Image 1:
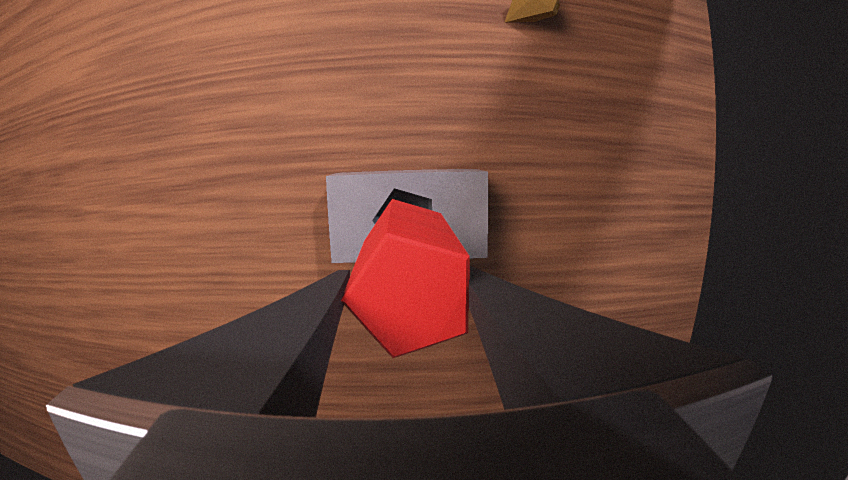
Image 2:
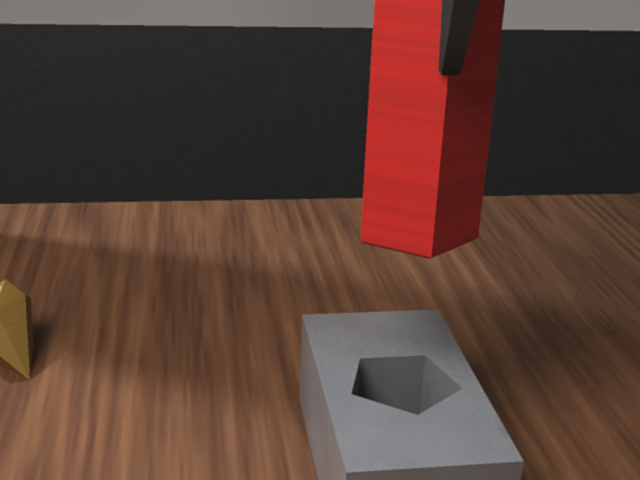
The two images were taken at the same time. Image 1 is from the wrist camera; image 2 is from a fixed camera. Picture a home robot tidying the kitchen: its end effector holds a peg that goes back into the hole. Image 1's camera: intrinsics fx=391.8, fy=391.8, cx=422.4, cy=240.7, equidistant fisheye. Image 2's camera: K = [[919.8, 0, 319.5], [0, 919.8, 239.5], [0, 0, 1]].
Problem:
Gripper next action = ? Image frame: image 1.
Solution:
It's lined up and straight, so guide it straight in.
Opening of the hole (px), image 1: [405, 219]
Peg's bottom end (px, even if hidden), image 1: [406, 238]
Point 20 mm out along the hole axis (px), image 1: [405, 226]
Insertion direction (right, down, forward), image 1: [-0.06, -0.22, 0.97]
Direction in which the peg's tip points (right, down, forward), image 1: [-0.06, -0.22, 0.97]
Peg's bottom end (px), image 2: [414, 234]
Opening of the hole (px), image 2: [403, 381]
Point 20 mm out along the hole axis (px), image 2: [408, 322]
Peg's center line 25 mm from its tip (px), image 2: [422, 149]
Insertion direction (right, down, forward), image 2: [-0.04, 0.92, 0.39]
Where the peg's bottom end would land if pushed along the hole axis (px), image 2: [402, 381]
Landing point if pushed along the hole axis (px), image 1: [405, 219]
